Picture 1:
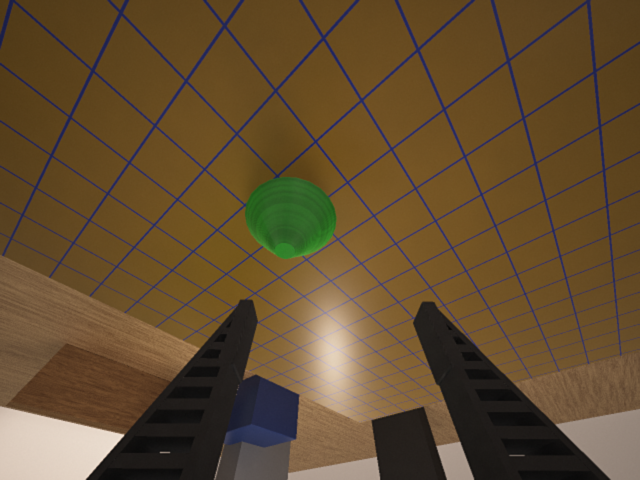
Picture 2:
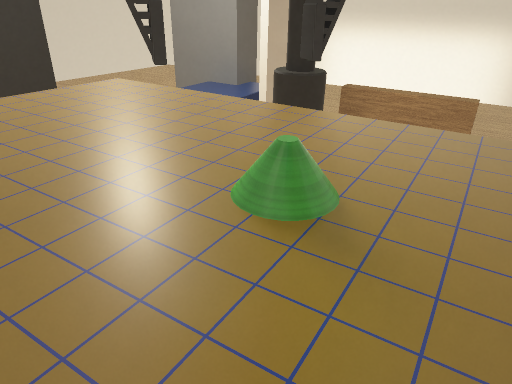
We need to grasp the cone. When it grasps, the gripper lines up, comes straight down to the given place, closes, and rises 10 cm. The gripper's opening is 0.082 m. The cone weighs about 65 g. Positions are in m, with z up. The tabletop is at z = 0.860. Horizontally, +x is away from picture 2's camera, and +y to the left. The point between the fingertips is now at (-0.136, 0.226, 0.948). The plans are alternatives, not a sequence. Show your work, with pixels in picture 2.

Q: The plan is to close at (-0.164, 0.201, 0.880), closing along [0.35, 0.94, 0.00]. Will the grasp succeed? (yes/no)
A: Open fingertips: (217, 180) and (352, 203)
Their height above the table: 0.020 m
Way in: clear.
Between the pads: nothing. They close 0.007 m to the side of it.
Answer: no

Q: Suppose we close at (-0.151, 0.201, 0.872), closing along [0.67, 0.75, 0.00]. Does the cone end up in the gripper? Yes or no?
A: Open fingertips: (231, 174) and (335, 215)
Their height above the table: 0.012 m
Way in: clear.
The fingers overlap it by 0.017 m from their tips.
They meet a corner or a slope.
That's too steep for friction to hold.
Answer: No
